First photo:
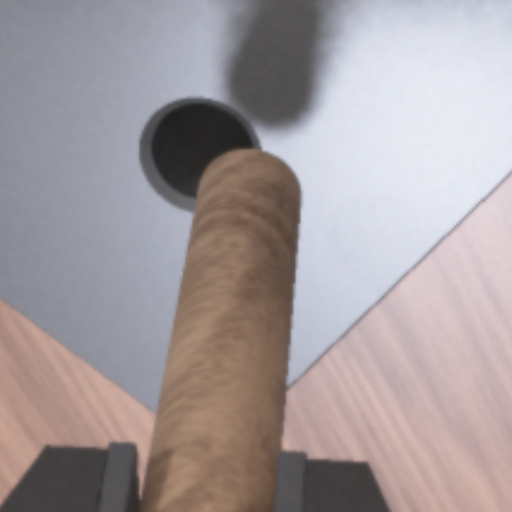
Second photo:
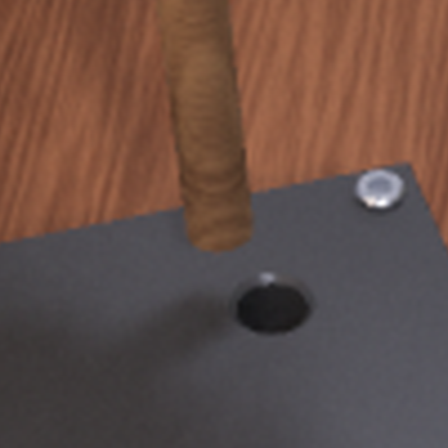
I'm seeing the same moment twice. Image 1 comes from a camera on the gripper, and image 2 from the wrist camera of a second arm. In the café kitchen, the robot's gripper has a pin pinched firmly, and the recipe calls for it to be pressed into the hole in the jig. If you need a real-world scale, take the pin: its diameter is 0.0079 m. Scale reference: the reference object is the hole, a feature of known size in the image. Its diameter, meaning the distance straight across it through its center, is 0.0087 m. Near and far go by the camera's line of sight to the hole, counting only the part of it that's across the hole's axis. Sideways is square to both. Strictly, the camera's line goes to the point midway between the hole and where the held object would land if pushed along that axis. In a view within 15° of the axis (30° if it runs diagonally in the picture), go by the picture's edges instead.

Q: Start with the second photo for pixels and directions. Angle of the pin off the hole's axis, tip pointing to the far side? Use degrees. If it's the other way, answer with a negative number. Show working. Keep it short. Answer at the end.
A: If it were straight, the pin would be seen about 46° from end-on
It's seen about 50° from end-on
Its back end leans 50 - 46 = 4° to the far side, so its tip points to the near side
Answer: -4
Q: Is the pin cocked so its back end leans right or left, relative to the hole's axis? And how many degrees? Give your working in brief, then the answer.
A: Tip at (220, 230)
30 mm back along its center line: (194, 19)
If it were straight, that would be at (209, 31)
The difference has a component of 13.9 px left
At about 9.15 px/mm, that's 13.9 / 9.15 = 1.5 mm
Its back end leans asin(1.5 / 30) = 3° that way, so its tip points right
Answer: 3° left
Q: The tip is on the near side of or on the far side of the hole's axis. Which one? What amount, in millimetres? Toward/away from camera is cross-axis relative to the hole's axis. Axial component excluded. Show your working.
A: The second photo: tip at (220, 230), hole at (272, 303)
The first photo: tip at (250, 196), hole at (200, 157)
Let g be the gap along the axis, d the offset away from the second photo's camera, and s the offset to the right in the second photo
s ≈ -5.7 mm
In the second photo it looks 8.8 mm out along the axis: 0.7 g + 0.71 d + 0.01 s = 8.8
In the first photo it looks 4.6 mm across the axis (right is positive): 0.87 d - 0.5 s = 4.6
Solving: g = 10.6 mm, d = 2.0 mm
Answer: 2.0 mm to the far side
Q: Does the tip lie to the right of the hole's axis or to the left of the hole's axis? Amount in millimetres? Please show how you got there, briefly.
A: Tip at (220, 230), hole at (272, 303)
Gap along the axis ≈ 10.7 mm
Pushed straight in, it lands at (224, 294)
Its miss has a component of 47.6 px left
Scale that way ≈ 8.28 px/mm
Offset = 47.6 / 8.28 = 5.7 mm
Answer: 5.7 mm left
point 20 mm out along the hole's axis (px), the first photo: (153, 272)
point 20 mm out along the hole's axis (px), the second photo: (267, 181)
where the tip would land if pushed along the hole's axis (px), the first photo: (269, 138)
